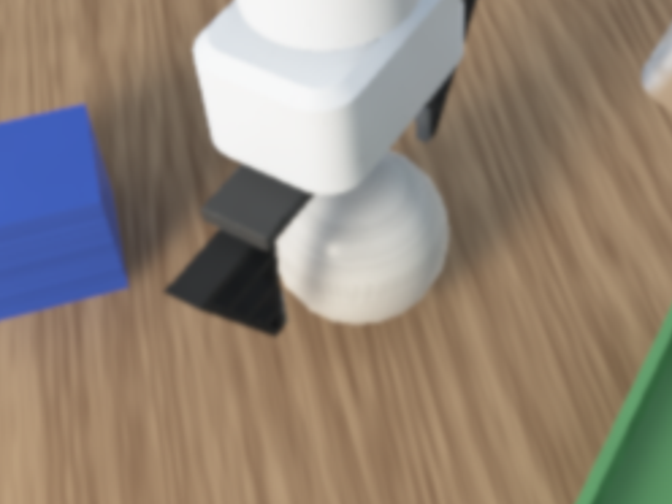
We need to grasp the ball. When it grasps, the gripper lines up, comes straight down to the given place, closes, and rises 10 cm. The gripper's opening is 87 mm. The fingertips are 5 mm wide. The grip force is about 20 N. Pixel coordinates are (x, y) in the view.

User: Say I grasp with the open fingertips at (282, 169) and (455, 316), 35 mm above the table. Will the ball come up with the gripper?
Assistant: Yes
